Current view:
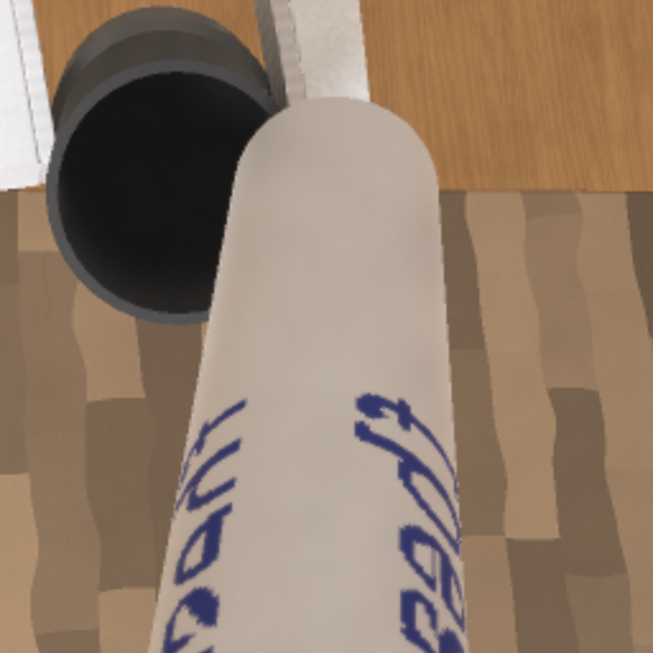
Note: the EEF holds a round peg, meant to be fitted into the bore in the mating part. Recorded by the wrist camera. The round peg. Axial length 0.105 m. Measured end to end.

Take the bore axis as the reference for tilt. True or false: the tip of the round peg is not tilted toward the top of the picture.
False
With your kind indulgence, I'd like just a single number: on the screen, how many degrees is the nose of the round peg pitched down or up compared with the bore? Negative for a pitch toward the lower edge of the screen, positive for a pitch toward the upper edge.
+14°
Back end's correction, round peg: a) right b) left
a
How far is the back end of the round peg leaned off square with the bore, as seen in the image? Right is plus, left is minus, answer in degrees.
-7°
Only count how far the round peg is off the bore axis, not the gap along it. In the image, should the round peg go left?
Yes
